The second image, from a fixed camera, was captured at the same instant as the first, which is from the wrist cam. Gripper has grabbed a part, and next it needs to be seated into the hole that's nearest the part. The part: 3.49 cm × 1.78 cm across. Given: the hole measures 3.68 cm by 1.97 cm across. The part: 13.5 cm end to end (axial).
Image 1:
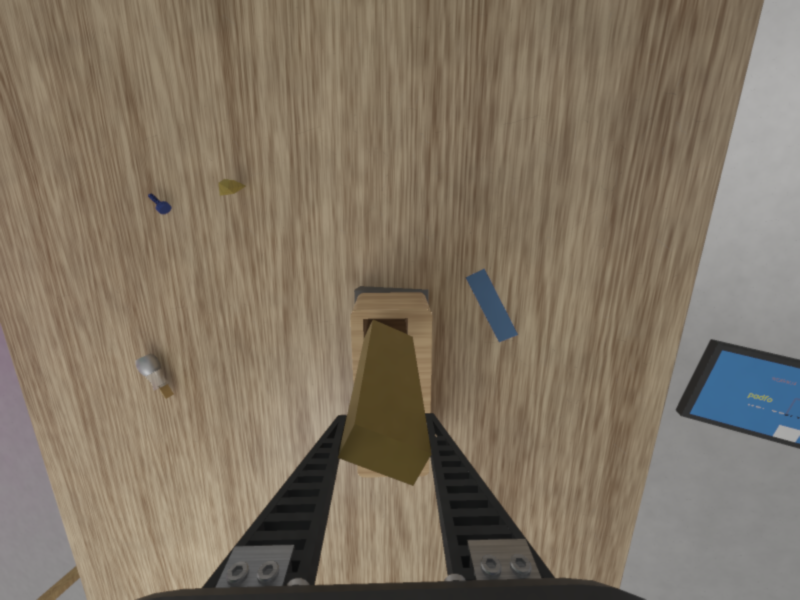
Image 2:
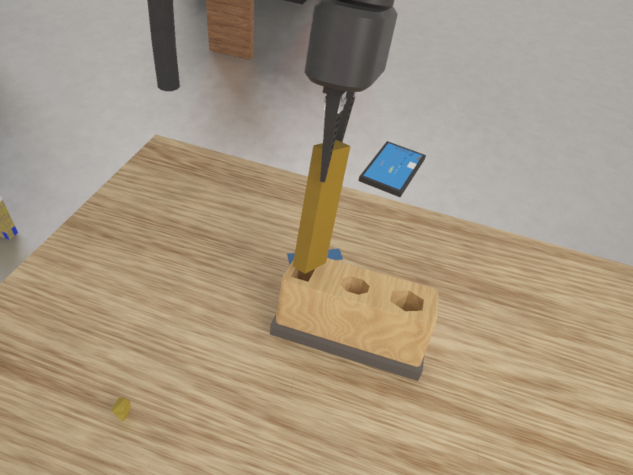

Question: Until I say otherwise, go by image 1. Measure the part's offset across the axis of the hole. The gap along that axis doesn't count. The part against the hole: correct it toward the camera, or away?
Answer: toward the camera
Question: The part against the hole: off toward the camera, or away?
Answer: away
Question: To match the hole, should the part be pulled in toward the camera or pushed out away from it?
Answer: Pulled in
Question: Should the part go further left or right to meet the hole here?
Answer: left
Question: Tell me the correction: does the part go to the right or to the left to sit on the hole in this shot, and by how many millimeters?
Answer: To the left, 2.5 millimeters
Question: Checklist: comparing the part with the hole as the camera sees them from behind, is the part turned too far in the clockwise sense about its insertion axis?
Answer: Yes
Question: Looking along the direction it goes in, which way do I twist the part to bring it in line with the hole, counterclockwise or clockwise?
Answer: Twist it 25° counterclockwise.
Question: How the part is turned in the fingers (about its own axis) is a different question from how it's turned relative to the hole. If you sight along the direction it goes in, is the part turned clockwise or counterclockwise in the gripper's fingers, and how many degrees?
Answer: Clockwise, 25 degrees
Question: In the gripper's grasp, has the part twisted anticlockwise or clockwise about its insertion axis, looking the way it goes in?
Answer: Clockwise
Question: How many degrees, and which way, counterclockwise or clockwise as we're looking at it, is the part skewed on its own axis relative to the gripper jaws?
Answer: 25 degrees clockwise
